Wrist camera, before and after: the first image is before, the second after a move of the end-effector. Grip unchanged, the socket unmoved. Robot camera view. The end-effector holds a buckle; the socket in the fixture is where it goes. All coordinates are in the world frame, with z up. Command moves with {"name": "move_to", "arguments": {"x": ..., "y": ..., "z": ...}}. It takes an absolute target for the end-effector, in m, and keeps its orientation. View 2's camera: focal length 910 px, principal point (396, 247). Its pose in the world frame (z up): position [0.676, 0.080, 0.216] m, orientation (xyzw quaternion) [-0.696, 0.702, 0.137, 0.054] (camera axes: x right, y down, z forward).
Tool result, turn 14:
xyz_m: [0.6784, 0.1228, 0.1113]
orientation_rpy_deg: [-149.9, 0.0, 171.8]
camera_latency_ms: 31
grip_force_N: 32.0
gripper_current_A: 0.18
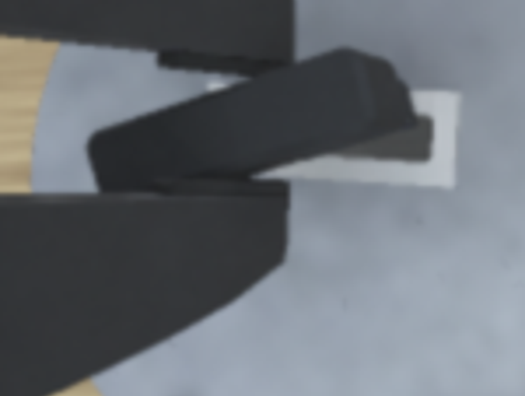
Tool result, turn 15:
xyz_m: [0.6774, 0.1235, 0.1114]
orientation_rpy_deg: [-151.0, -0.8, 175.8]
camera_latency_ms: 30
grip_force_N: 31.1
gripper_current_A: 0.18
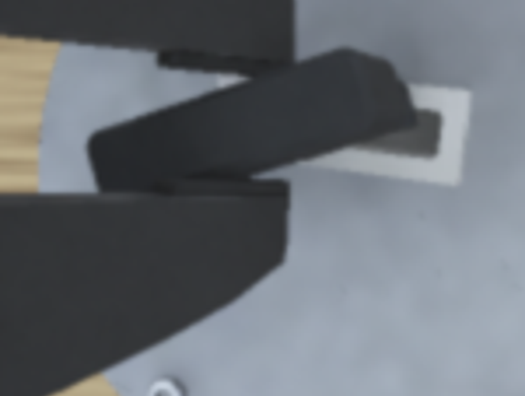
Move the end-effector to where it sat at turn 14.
{"name": "move_to", "arguments": {"x": 0.6784, "y": 0.1228, "z": 0.1113}}
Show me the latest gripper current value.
0.18 A
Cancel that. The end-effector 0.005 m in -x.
{"name": "move_to", "arguments": {"x": 0.6724, "y": 0.1235, "z": 0.1114}}
